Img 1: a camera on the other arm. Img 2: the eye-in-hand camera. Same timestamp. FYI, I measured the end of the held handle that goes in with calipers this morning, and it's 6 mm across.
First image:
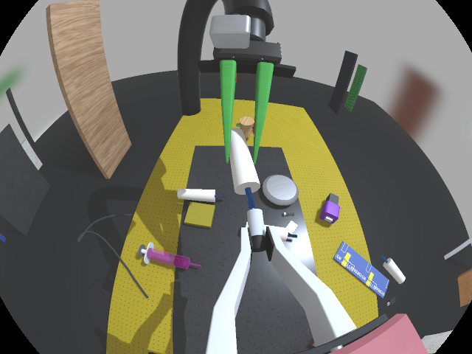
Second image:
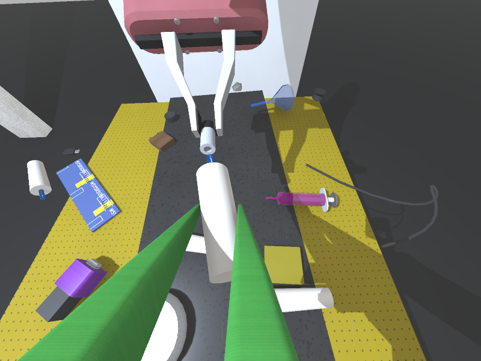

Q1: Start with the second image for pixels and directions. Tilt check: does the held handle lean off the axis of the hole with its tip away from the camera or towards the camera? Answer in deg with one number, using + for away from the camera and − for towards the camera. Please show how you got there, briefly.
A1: Tip at (209, 156)
50 mm back along its center line: (217, 204)
If it were straight, that would be at (209, 209)
The difference has a component of 3.6 px towards the camera
At about 0.71 px/mm, that's 3.6 / 0.71 = 5.1 mm
Its rear end leans asin(5.1 / 50) = 6° that way, so its tip points away from the camera
Answer: 6
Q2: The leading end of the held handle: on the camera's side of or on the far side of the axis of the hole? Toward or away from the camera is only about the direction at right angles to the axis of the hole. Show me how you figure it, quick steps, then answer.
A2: The second image: tip at (209, 156), hole at (207, 149)
The first image: tip at (252, 209), hole at (254, 212)
Let g be the gap along the axis, d the offset away from the second image's camera, and s the offset to the right in the second image
s ≈ 1.7 mm
In the second image it looks 6.0 mm out along the axis: 0.69 g + 0.72 d - 0.01 s = 6.0
In the first image it looks 2.3 mm out along the axis: 0.91 g - 0.41 d = 2.3
Solving: g = 4.4 mm, d = 4.1 mm
Answer: Far side
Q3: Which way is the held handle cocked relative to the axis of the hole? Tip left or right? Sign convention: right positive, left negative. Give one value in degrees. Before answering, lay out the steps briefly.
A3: Tip at (209, 156)
50 mm back along its center line: (217, 204)
If it were straight, that would be at (209, 209)
The difference has a component of 8.3 px right
At about 1.49 px/mm, that's 8.3 / 1.49 = 5.6 mm
Its rear end leans asin(5.6 / 50) = 6° that way, so its tip points left
Answer: -6
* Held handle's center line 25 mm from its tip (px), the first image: (246, 185)
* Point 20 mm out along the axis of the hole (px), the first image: (252, 191)
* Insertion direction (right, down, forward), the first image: [0.05, 0.80, -0.60]
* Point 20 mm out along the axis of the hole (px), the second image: (207, 167)
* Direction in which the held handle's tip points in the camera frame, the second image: [-0.23, -0.73, 0.64]
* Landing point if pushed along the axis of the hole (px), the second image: (209, 152)
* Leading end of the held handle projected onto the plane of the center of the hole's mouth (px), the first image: (252, 214)
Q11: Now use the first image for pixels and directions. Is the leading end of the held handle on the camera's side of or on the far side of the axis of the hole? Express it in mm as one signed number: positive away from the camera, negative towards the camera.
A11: 4.2
